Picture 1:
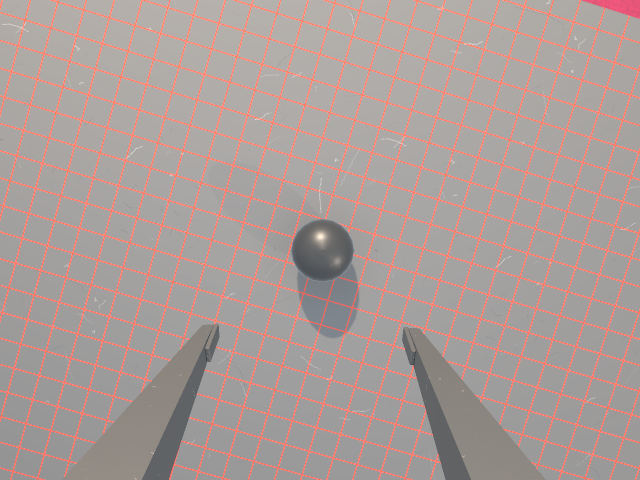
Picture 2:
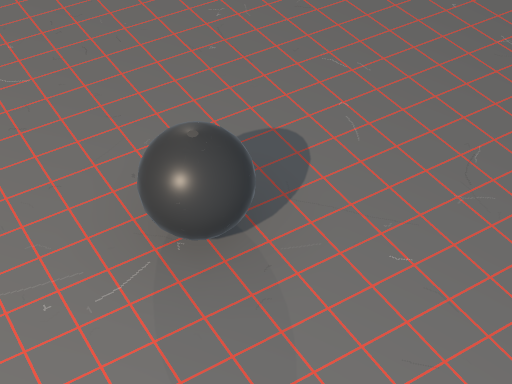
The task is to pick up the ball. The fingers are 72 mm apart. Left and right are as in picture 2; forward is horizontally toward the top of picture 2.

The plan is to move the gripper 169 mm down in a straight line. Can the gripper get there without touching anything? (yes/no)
yes
